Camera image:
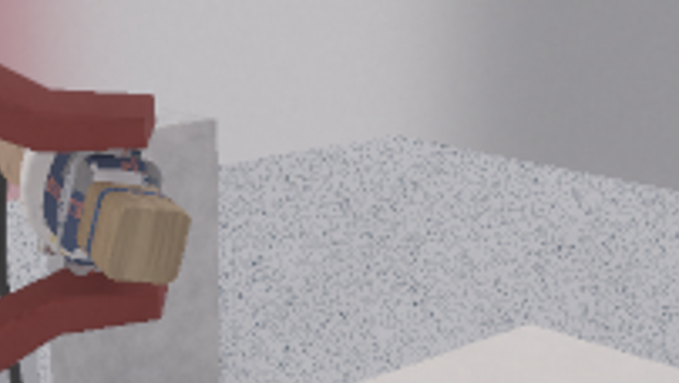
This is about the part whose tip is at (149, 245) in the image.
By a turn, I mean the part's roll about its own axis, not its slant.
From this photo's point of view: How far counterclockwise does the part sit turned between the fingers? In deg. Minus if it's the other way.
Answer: -18
